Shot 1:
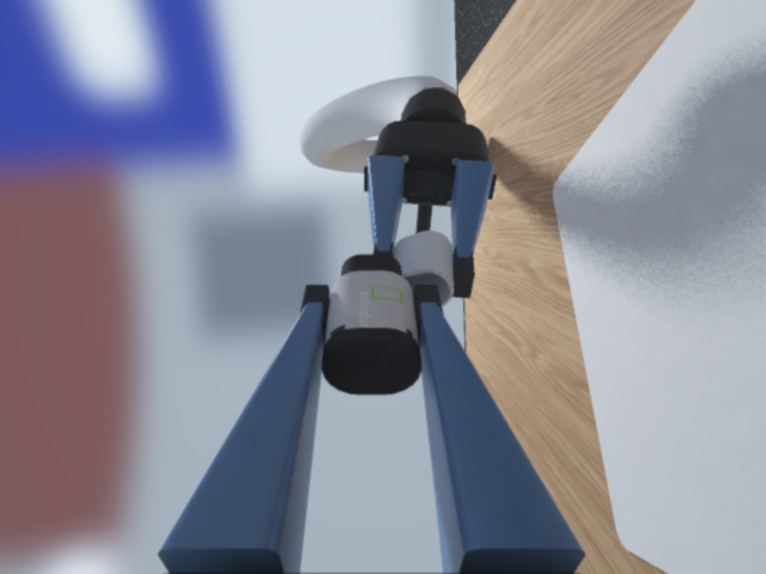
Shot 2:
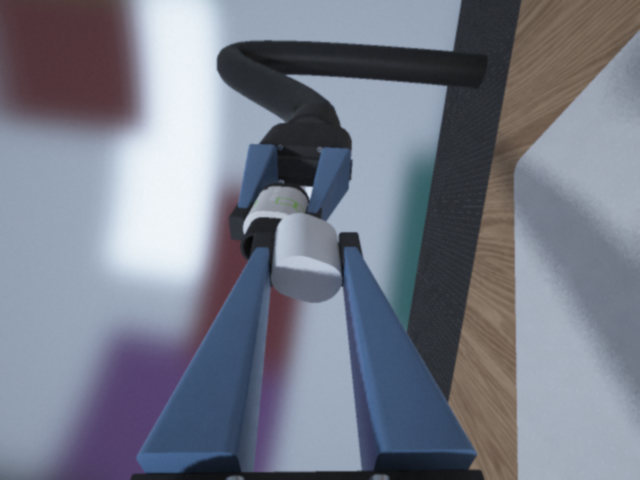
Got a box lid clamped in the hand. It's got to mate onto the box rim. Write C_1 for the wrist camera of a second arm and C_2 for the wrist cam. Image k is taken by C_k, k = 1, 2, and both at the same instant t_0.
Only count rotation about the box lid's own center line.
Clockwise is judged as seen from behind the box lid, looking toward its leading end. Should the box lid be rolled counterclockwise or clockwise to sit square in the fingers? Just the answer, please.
counterclockwise

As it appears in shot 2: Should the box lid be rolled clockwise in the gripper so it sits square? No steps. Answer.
no

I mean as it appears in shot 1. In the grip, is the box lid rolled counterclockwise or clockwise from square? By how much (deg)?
counterclockwise, 25°
